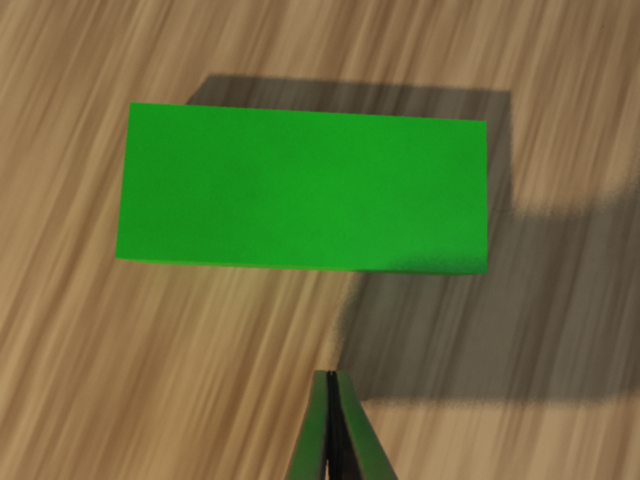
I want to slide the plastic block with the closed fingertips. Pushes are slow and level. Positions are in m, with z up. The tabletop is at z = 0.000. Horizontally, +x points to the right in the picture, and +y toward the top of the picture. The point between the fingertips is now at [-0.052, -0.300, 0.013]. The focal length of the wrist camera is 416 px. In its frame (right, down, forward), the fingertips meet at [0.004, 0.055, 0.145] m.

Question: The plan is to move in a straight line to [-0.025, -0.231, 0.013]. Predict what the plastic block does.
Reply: It slides, and turns counterclockwise by about 30° (seen from above).

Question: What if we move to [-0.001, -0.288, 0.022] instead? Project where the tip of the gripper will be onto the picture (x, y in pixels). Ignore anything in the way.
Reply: [485, 366]
